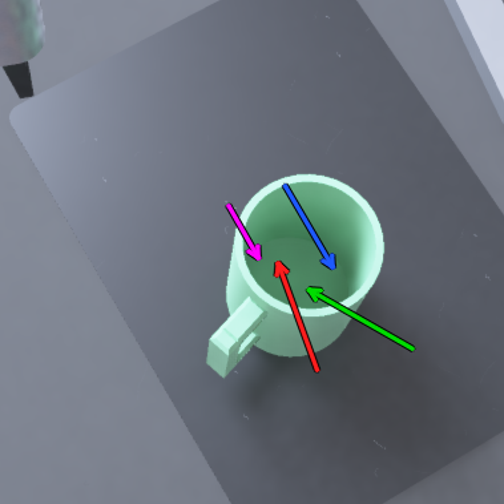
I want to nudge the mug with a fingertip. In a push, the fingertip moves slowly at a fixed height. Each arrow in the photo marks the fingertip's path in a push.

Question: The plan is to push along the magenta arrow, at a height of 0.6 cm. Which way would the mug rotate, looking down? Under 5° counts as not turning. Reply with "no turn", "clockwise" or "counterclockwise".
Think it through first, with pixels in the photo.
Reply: The push goes from [228, 205] to [258, 257].
In the photo, it goes mostly down.
The center of mass is at [289, 283]. Projected to the push's height, it's at [283, 300].
The push's line passes through the center of mass.
Pushing down, through the center of mass, slides it with almost no turn.
Answer: no turn
